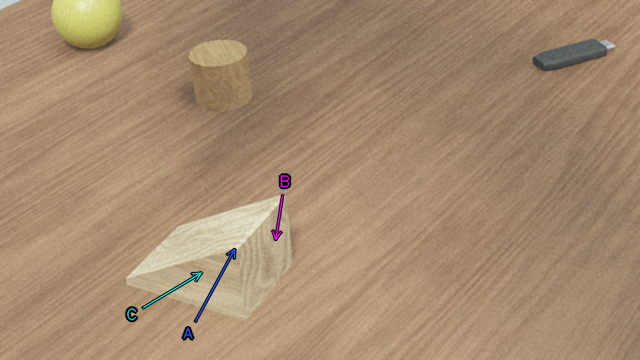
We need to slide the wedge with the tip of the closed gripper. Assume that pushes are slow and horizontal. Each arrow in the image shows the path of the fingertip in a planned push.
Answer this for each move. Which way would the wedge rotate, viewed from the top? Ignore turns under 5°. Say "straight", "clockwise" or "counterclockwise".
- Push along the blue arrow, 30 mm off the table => counterclockwise
